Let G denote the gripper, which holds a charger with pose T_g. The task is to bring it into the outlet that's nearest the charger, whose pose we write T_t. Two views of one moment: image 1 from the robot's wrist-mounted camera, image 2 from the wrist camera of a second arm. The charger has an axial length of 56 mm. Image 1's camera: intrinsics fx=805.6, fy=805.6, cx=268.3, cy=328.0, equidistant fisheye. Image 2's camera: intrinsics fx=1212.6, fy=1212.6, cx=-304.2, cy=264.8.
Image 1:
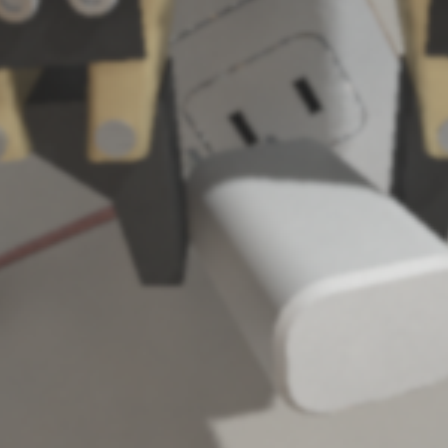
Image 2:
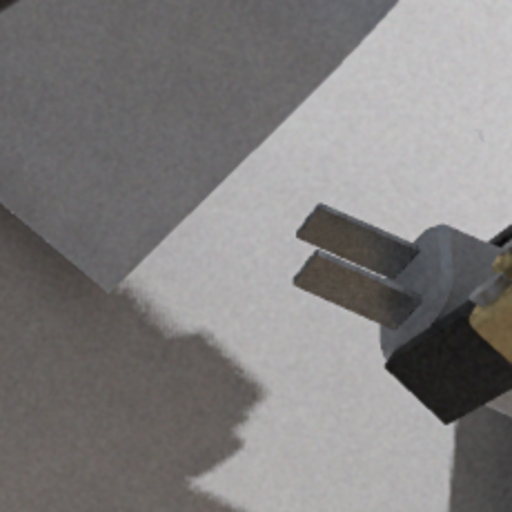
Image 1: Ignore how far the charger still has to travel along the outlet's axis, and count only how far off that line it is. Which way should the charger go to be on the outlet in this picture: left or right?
right
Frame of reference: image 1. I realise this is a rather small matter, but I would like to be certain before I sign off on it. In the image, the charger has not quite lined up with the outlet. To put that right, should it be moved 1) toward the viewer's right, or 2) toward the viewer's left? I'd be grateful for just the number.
1
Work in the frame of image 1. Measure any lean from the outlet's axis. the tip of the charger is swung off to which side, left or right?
left
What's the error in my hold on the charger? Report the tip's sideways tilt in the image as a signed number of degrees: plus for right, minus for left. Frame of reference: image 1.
-15.4°
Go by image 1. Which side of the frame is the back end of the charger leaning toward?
Right
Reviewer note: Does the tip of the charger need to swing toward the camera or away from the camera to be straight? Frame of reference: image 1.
The tip needs to swing 7.7° toward the camera.
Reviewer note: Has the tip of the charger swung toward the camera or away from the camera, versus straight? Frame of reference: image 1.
The tip has swung 7.7° away from the camera.
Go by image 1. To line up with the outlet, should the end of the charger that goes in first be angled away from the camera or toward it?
toward
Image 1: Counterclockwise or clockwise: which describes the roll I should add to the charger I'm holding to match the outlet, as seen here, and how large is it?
Counterclockwise, 27.4°.
